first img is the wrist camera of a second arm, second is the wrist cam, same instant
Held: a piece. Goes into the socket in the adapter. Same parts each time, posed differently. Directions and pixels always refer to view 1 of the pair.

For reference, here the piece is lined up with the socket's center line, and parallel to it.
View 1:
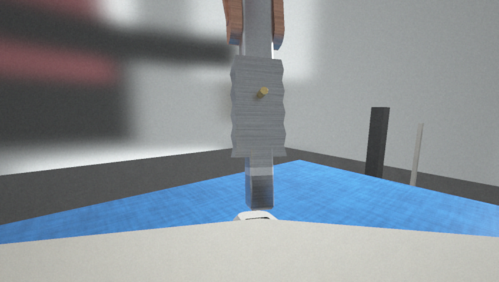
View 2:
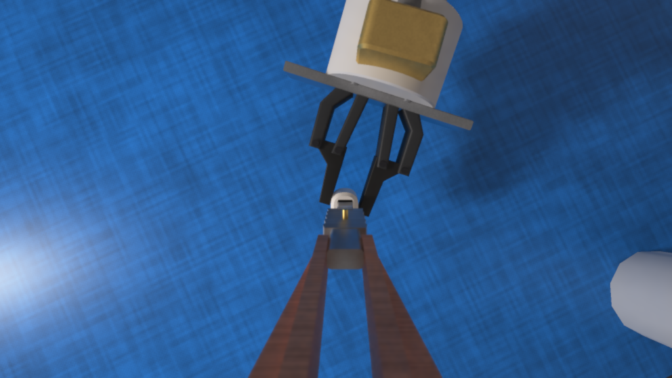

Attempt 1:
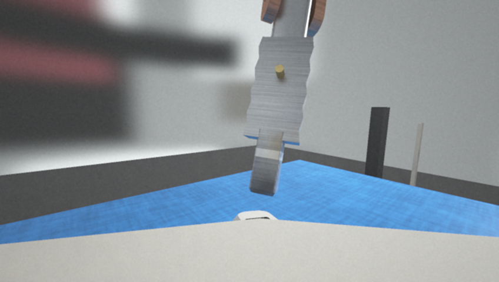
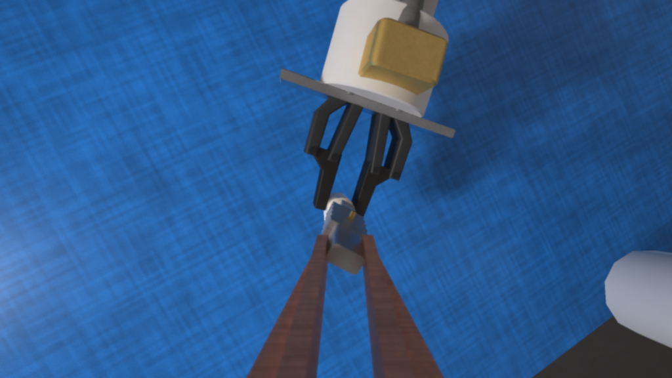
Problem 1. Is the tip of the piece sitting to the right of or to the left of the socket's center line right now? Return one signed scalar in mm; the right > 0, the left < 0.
1

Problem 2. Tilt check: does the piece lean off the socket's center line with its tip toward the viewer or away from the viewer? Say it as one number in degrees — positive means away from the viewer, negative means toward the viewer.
-2

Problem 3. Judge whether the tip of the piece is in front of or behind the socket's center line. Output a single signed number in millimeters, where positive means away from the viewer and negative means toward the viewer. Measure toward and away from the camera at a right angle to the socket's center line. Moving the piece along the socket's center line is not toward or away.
-5

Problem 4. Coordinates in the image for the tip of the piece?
(263, 193)

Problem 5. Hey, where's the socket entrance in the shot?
(259, 221)

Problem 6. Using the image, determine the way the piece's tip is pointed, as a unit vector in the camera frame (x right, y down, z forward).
[-0.17, 0.98, -0.09]

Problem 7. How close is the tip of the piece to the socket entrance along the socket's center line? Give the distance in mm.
12 mm

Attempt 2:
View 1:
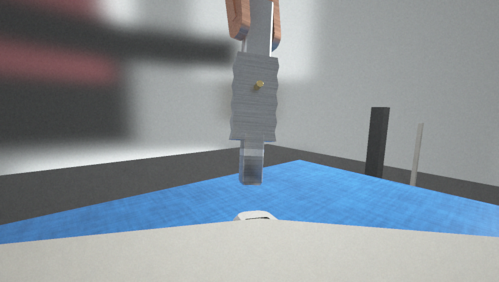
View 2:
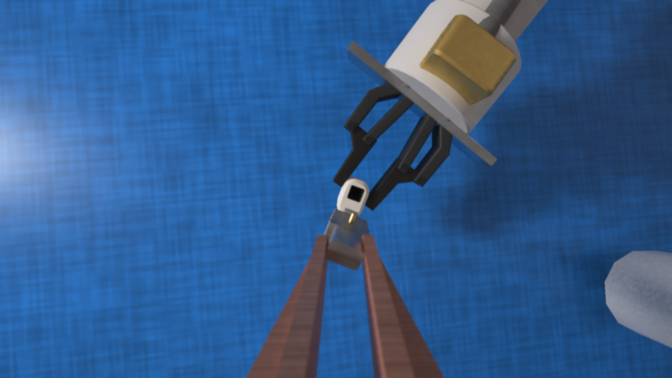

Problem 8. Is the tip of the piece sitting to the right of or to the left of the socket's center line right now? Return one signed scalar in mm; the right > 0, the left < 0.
-4

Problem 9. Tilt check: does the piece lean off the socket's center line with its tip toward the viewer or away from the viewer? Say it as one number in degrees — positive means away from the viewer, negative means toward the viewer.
1

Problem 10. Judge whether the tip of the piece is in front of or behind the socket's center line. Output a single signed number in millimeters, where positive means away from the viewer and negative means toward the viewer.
13

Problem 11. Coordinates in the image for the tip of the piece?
(249, 183)

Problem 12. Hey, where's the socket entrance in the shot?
(259, 221)

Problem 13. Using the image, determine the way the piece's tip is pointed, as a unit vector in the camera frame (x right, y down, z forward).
[-0.05, 1.00, -0.05]

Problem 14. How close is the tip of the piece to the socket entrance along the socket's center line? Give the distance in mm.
13 mm
